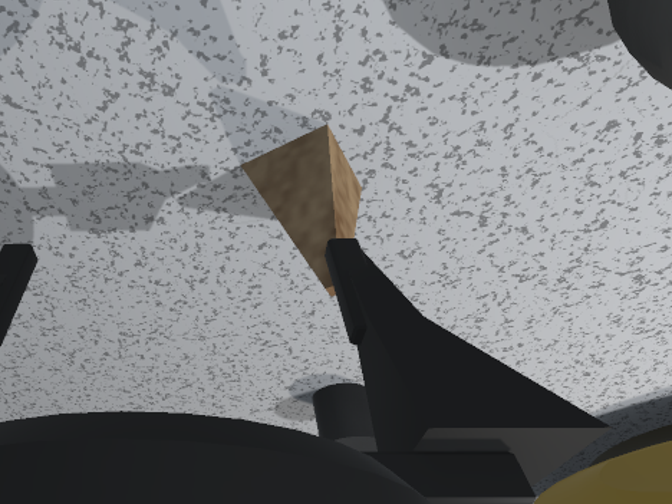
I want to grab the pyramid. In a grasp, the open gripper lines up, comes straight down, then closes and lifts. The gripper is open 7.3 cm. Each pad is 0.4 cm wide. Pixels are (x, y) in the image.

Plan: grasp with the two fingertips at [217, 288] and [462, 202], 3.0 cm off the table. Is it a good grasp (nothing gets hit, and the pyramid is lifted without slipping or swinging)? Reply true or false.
true
